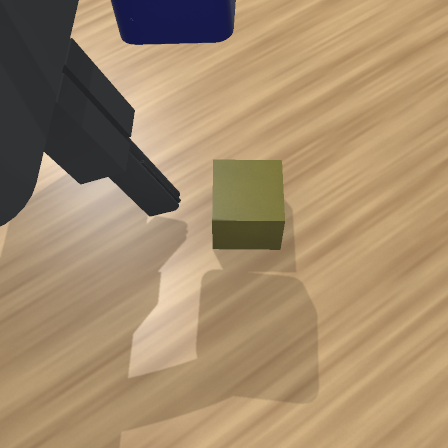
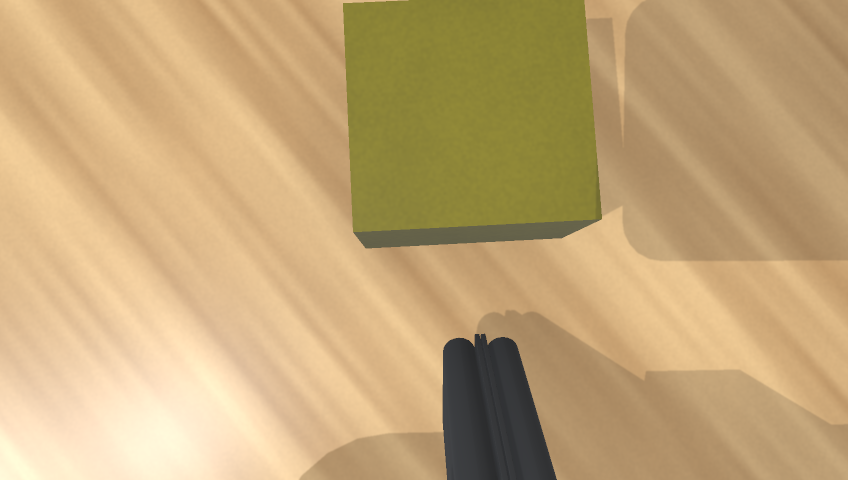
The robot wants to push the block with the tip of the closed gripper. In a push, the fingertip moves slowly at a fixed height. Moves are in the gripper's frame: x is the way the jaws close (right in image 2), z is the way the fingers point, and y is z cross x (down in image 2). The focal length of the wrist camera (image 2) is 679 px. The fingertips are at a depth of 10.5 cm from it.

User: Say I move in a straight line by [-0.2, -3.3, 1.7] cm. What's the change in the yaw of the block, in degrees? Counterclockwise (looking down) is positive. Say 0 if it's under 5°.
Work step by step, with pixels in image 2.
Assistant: The push goes from [478, 382] to [463, 144].
In image 2, it goes mostly up.
The center of mass is at [463, 133].
The push's line passes through the center of mass.
Pushing up, through the center of mass, slides it with almost no turn.
Answer: 0
